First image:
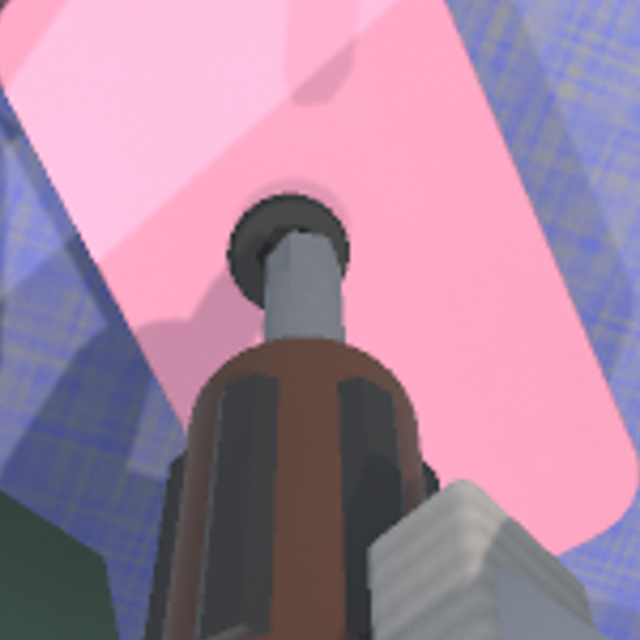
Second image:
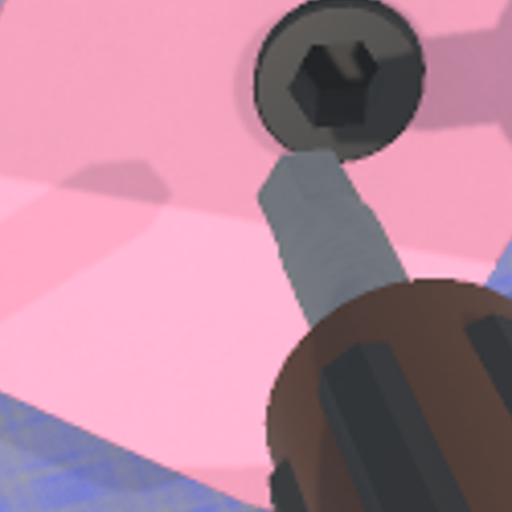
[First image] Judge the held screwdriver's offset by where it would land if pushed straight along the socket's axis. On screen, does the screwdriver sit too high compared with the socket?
Yes
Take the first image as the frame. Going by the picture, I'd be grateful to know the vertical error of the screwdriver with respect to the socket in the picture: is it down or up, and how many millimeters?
Up, 3.6 mm
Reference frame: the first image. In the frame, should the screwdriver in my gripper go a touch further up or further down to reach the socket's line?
down
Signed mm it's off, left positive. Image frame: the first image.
1.5 mm
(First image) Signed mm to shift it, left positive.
-1.5 mm
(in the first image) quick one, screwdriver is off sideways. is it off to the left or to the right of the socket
to the left
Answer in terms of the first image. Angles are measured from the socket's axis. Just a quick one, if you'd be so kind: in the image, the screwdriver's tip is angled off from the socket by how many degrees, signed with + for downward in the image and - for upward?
-9°
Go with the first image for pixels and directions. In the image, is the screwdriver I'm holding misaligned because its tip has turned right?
Yes
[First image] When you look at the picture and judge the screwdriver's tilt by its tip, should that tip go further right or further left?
The tip should go further left.
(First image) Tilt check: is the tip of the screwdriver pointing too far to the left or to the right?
right
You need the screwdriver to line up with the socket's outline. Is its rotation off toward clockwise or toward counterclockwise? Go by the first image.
It's off toward clockwise.
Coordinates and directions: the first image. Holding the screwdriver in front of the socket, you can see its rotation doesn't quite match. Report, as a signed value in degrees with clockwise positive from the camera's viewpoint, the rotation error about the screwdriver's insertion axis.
+4 degrees
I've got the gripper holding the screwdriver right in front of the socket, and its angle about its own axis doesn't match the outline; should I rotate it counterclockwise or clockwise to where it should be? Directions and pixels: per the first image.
Rotate it 4° counterclockwise.
